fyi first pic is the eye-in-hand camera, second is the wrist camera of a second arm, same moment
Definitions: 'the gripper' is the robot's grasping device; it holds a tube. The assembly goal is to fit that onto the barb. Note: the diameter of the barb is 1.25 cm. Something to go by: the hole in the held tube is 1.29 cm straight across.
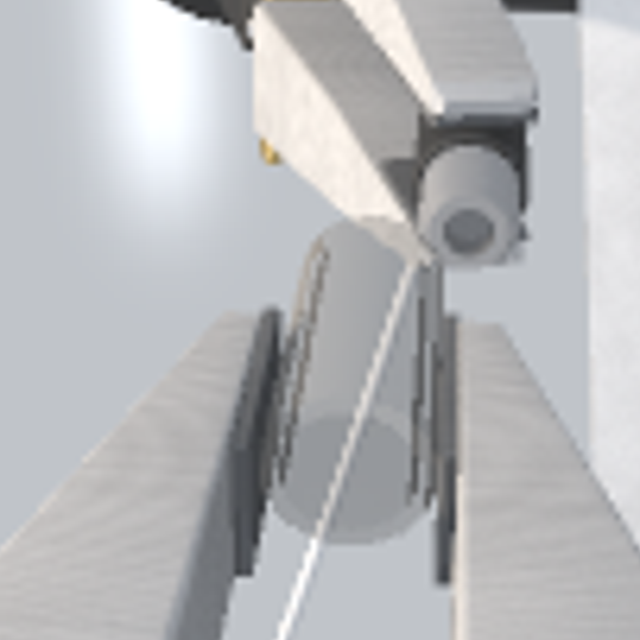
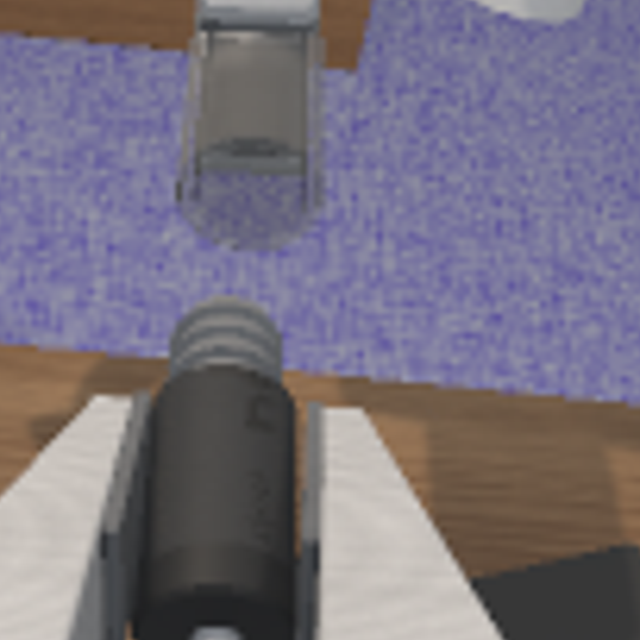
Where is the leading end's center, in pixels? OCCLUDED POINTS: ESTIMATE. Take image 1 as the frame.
(372, 280)
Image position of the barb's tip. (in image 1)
(469, 232)
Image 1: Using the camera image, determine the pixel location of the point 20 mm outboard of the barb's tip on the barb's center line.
(466, 308)
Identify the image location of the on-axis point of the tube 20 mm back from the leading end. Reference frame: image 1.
(362, 367)
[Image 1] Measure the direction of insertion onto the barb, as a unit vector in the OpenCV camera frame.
[0.07, -0.42, 0.90]
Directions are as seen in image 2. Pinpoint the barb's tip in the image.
(227, 327)
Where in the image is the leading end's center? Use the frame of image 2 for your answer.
(250, 195)
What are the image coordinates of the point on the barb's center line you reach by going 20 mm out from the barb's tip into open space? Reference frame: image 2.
(231, 214)
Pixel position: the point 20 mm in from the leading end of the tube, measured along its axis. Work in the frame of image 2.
(254, 96)
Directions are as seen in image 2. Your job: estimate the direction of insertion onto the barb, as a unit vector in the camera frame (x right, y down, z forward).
[0.00, 0.72, -0.69]
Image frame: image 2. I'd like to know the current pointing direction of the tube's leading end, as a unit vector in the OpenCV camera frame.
[-0.01, 0.71, -0.71]
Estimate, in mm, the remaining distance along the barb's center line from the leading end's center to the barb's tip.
10.0 mm
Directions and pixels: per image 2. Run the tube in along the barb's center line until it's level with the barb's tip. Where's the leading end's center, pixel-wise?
(248, 253)
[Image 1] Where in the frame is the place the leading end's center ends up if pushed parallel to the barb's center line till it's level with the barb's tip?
(378, 244)
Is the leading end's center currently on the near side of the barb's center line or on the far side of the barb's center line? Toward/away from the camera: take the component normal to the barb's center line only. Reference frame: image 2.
Near side
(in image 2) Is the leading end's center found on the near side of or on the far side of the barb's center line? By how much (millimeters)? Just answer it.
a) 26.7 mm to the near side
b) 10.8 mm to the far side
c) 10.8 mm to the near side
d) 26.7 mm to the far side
c
